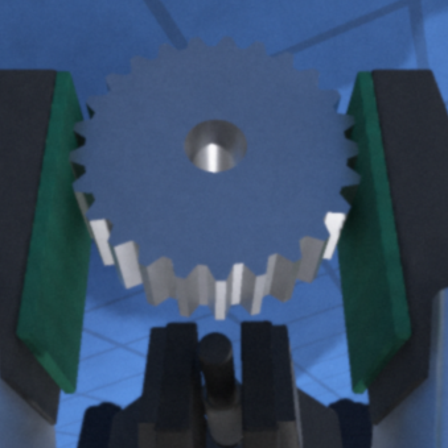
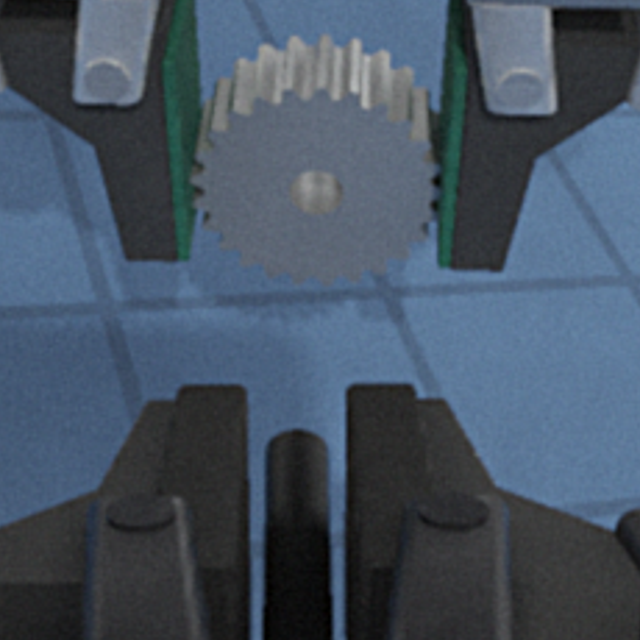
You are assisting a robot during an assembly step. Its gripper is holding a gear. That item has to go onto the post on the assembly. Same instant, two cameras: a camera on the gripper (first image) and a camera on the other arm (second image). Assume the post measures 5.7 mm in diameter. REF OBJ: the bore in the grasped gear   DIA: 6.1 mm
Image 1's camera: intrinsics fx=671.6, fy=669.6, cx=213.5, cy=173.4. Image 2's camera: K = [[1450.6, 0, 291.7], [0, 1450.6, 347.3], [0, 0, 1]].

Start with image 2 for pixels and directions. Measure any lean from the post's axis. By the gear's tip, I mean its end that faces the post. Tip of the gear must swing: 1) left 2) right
2

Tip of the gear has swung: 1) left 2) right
1

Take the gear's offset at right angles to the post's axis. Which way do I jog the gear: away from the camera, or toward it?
toward

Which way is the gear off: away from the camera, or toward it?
away

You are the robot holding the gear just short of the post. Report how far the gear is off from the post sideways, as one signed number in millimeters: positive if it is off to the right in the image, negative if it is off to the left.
+2.4 mm

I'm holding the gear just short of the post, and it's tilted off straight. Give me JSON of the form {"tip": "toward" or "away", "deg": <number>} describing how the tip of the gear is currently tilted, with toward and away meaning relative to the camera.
{"tip": "away", "deg": 3.0}

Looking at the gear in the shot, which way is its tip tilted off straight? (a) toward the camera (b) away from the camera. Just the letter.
b
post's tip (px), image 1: x=214, y=348
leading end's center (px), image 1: x=215, y=195
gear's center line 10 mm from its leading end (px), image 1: x=215, y=145
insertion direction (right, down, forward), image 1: [0.06, 0.56, 0.83]
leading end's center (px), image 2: x=316, y=193
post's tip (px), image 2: x=296, y=448
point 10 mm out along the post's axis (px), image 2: x=296, y=372
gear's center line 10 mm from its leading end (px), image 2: x=320, y=139
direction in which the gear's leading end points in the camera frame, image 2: [-0.05, 0.70, -0.71]
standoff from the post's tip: 42.3 mm
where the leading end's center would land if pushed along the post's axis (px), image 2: x=323, y=466
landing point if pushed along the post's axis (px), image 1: x=229, y=333

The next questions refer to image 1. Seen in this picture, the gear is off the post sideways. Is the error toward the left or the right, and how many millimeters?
Toward the right, 2.7 mm
